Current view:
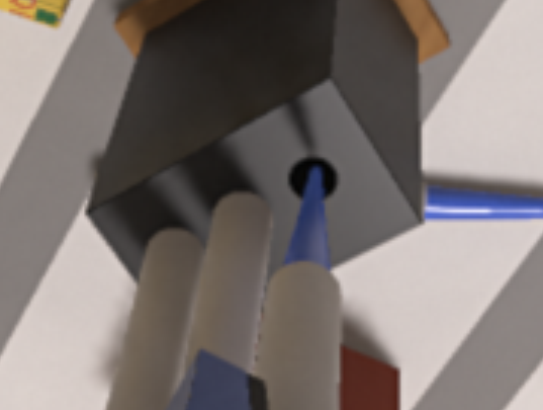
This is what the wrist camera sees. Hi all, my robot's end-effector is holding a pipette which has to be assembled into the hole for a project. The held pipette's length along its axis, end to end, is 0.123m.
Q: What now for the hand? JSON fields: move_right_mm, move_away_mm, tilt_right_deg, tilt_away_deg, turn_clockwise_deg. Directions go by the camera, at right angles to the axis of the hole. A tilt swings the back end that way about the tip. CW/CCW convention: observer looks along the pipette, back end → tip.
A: {"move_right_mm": -0.3, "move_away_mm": 3.5, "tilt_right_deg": 0, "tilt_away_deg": 9, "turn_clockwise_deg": 0}
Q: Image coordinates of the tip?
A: (315, 172)
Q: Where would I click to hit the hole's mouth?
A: (313, 179)
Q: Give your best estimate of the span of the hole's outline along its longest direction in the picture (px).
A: 50 px
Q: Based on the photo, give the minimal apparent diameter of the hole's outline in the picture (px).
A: 45 px
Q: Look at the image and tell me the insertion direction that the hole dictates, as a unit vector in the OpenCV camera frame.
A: [0.09, -0.55, 0.83]
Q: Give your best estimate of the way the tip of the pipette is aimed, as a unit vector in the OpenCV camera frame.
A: [0.09, -0.42, 0.90]
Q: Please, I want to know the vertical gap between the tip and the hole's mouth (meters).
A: 0.0046 m
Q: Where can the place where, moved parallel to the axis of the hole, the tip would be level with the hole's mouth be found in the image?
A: (317, 159)
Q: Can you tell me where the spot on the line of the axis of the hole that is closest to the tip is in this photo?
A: (311, 192)
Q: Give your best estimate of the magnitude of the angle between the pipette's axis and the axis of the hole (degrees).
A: 9°
